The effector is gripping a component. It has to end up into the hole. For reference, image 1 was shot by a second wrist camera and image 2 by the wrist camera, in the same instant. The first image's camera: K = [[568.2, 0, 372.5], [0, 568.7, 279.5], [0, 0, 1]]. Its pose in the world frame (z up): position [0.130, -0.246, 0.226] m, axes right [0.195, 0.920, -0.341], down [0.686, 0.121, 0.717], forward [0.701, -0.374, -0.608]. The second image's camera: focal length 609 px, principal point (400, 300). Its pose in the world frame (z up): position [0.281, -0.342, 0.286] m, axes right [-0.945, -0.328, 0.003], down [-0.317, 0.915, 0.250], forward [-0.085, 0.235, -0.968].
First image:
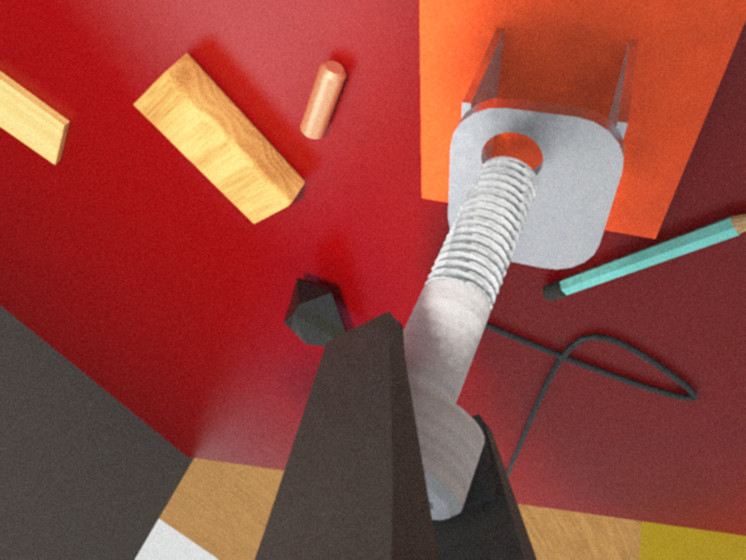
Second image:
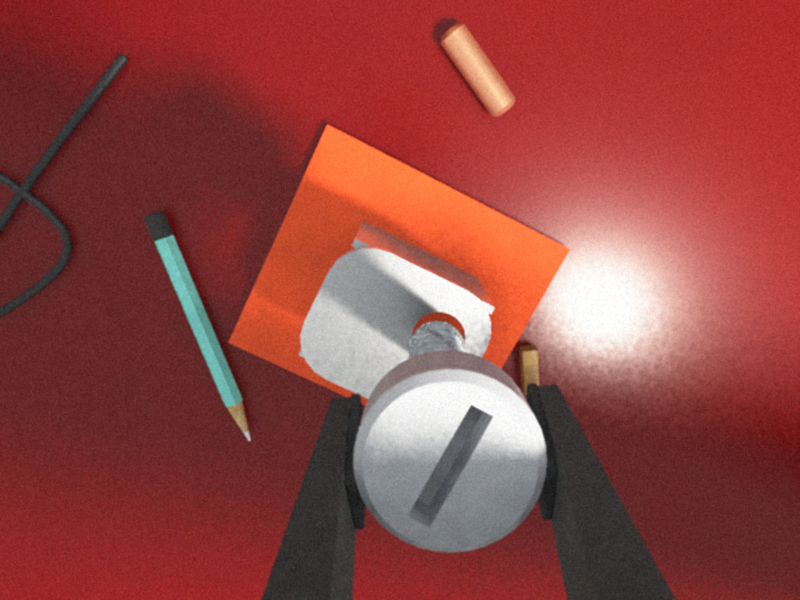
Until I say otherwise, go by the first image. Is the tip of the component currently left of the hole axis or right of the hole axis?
right

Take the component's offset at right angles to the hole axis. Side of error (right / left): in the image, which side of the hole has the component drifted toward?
Right

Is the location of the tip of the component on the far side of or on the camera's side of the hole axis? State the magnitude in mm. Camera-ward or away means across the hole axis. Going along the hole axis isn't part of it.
0.8 mm to the far side

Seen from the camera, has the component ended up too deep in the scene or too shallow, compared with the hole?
Too deep

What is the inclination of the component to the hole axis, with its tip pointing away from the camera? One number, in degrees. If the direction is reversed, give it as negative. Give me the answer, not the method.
-5

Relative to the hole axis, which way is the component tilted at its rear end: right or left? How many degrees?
4 degrees left

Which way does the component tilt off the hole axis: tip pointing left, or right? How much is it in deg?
4 degrees right
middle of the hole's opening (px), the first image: (511, 158)
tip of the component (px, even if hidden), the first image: (508, 179)
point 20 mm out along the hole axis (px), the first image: (499, 196)
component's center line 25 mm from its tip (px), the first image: (484, 234)
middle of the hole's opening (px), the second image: (438, 337)
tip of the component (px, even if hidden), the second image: (436, 346)
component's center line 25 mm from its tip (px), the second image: (438, 363)
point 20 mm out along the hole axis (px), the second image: (442, 355)
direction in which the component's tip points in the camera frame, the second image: [0.04, -0.15, 0.99]
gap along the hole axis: 9.5 mm
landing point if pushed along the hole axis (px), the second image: (435, 338)
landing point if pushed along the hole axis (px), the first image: (513, 161)

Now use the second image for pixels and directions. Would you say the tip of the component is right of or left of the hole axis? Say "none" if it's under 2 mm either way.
none
